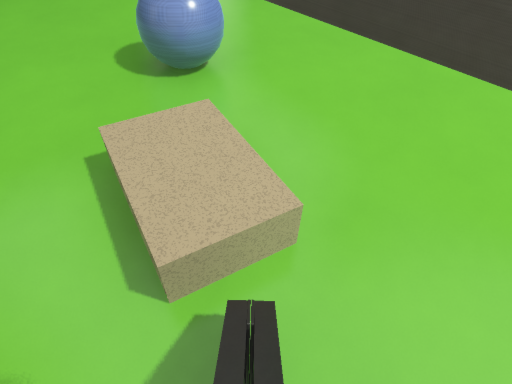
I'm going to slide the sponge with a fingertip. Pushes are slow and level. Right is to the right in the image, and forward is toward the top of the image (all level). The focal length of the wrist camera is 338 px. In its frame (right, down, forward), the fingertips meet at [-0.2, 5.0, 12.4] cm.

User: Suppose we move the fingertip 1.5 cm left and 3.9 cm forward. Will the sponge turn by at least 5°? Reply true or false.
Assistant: false
